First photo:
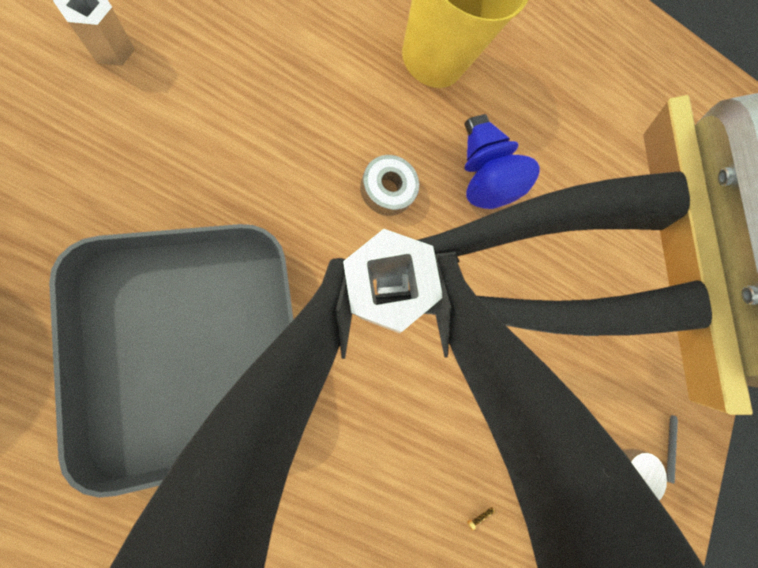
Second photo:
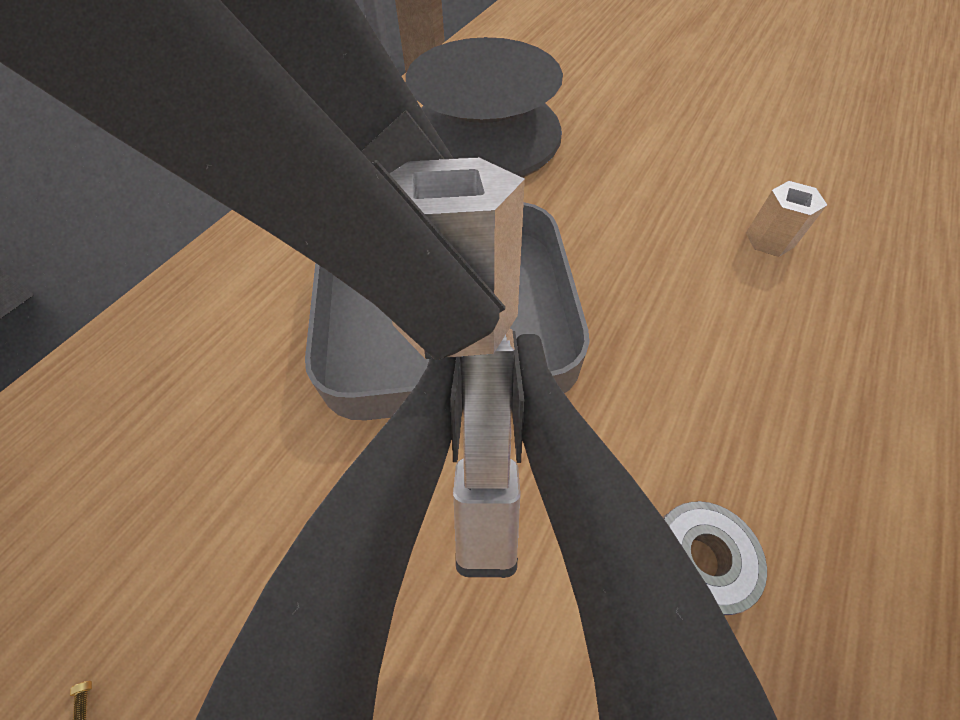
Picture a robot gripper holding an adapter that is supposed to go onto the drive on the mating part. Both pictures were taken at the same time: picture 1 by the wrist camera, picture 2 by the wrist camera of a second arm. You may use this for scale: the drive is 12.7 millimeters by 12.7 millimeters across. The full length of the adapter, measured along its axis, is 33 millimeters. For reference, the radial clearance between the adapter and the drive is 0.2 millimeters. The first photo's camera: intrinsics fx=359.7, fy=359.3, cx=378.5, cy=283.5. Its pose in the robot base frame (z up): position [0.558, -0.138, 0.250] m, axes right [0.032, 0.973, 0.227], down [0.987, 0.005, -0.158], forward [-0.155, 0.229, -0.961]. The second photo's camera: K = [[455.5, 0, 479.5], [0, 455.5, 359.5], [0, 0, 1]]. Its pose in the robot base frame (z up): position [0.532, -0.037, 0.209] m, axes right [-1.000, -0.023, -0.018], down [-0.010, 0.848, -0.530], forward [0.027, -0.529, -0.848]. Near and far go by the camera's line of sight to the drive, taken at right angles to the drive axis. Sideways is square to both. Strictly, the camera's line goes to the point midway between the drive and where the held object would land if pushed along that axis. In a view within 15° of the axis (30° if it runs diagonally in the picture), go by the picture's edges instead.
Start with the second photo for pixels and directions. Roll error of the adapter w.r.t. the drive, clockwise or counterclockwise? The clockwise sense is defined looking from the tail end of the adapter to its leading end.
counterclockwise

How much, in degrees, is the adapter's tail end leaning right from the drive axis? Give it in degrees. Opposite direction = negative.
-1

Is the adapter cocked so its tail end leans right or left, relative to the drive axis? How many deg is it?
1 deg left

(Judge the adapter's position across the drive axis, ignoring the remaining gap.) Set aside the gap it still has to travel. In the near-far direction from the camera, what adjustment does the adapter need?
Move it farther from the camera.

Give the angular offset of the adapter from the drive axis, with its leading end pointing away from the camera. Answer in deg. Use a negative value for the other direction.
14
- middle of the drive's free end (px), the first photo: [390, 275]
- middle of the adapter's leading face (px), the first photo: [392, 293]
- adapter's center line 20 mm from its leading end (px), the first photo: [392, 285]
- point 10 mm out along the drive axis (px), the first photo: [383, 271]
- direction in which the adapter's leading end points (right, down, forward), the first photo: [0.04, 0.15, 0.99]
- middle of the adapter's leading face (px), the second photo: [455, 321]
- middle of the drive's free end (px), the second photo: [487, 332]
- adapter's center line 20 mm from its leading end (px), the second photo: [451, 245]
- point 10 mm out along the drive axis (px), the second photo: [487, 293]
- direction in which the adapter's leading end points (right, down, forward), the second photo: [0.01, 0.74, 0.68]
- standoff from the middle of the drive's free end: 3.5 mm
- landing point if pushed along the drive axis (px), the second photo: [456, 334]
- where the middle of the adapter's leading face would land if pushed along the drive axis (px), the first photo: [395, 294]

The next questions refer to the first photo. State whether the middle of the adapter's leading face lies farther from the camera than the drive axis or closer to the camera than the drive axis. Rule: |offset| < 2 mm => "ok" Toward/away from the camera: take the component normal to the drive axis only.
closer

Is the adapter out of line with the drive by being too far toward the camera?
Yes

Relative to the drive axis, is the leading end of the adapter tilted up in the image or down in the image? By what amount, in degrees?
7 deg down

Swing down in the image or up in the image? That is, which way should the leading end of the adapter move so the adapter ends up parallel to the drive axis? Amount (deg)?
7 deg up

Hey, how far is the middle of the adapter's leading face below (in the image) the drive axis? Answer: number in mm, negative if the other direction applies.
5.6

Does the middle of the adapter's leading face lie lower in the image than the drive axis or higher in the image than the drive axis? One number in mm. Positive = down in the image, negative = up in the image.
5.6
